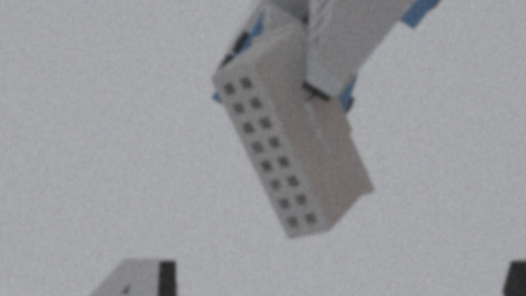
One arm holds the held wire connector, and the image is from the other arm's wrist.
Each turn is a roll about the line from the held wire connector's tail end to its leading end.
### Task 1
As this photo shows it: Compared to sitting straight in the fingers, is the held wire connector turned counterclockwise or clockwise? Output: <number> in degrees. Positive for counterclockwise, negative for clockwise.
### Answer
-29
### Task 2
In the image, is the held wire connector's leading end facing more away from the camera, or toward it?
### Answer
toward
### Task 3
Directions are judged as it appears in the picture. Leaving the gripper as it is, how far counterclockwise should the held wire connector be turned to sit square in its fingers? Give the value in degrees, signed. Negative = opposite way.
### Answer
29
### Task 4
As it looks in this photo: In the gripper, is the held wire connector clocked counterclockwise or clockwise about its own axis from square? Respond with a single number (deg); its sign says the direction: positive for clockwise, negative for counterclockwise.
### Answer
29
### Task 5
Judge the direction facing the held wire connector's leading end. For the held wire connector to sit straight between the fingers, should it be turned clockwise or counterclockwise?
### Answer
counterclockwise
